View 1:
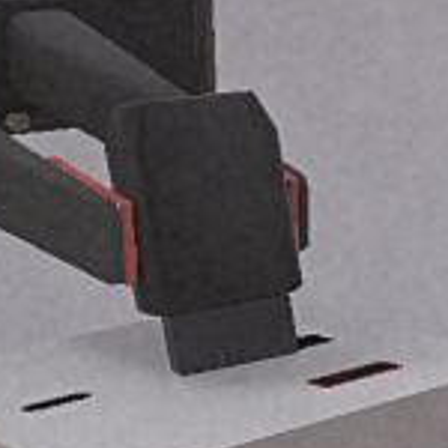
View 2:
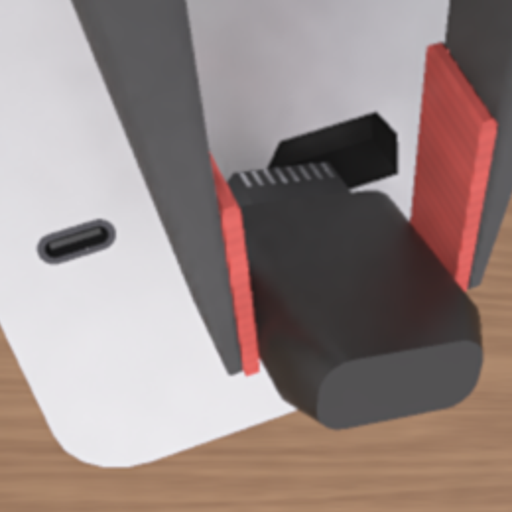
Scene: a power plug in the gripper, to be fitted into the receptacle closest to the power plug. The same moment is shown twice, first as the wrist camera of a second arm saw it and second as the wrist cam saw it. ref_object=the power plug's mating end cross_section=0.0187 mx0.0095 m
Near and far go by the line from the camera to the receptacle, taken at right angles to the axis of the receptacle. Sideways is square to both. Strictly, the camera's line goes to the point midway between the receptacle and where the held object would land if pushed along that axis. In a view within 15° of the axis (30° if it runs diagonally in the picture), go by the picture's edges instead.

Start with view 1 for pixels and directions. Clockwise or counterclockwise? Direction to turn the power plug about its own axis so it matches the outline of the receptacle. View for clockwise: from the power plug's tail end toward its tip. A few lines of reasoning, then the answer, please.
Across its tip, its midline runs from (172, 372) to (290, 348)
Matched to the receptacle, that would run from (177, 374) to (285, 347)
So it's rolled about 11° clockwise
So: Counterclockwise

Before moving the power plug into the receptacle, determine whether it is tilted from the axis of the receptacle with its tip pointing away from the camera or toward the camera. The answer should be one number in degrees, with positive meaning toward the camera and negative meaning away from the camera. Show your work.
If it were straight, the power plug would be seen about 76° from end-on
It's seen about 79° from end-on
Its tail end leans 79 - 76 = 3° away from the camera, so its tip points toward the camera
So: 3

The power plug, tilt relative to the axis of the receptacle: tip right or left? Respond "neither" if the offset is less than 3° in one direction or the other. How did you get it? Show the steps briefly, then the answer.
Tip at (232, 360)
30 mm back along its center line: (197, 166)
If it were straight, that would be at (200, 166)
The difference has a component of 3.3 px left
At about 6.89 px/mm, that's 3.3 / 6.89 = 0.5 mm
Its tail end leans asin(0.5 / 30) = 1° that way, so its tip points right
So: neither

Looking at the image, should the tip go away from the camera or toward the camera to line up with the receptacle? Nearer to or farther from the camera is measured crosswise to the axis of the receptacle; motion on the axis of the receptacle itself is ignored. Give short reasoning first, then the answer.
View 1: tip at (232, 360), receptacle at (269, 348)
View 2: tip at (279, 200), receptacle at (331, 161)
Let g be the gap along the axis, d the offset away from view 1's camera, and s the offset to the right in view 1
s ≈ -5.9 mm
In view 1 it looks -1.0 mm out along the axis: 0.97 g + 0.23 d = -1.0
In view 2 it looks -8.5 mm across the axis (right is positive): 0.79 d + 0.61 s = -8.5
Solving: g = 0.4 mm, d = -6.2 mm
So: Away
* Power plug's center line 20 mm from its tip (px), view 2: (334, 284)
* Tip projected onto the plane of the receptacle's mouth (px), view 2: (278, 199)
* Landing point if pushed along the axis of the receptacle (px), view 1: (233, 363)
